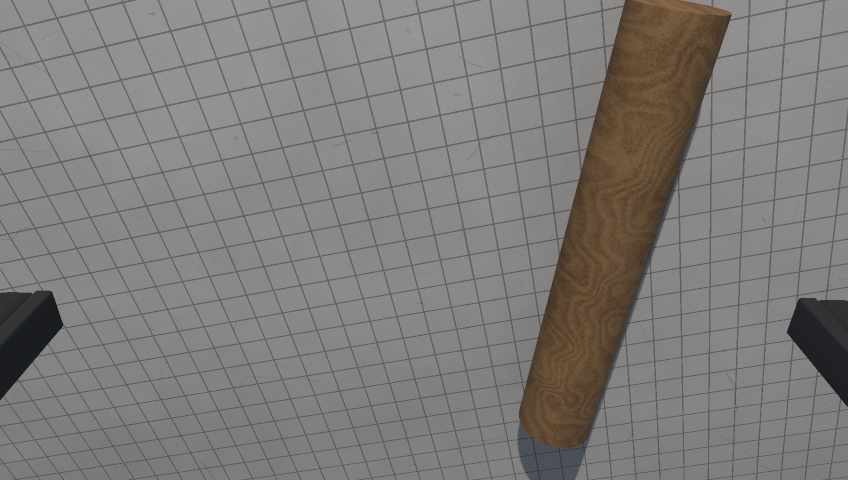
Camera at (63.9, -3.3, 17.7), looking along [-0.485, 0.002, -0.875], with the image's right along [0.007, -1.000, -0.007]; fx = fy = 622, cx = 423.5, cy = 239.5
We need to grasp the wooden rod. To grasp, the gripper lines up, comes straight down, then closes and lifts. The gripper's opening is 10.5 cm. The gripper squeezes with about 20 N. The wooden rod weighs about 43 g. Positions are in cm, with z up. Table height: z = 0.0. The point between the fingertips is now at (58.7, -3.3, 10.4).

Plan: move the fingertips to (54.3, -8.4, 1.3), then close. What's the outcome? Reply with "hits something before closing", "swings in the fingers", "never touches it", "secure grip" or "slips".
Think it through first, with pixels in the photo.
Open fingertips: (418, 253) and (763, 256)
Their height above the table: 1.3 cm
Way in: clear.
The fingers overlap it by 1.2 cm from their tips.
Width at the pads: 2.5 cm
Once gripped, the pads press on it about 10° from head-on.
Weight: about 43 g
Center of mass: (604, 250), 0.2 cm horizontally from the middle of where it's gripped
The pads can hold that.
Answer: secure grip

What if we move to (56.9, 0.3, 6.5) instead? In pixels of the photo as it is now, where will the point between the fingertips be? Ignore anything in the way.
(254, 272)

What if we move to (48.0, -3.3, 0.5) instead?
(424, 392)
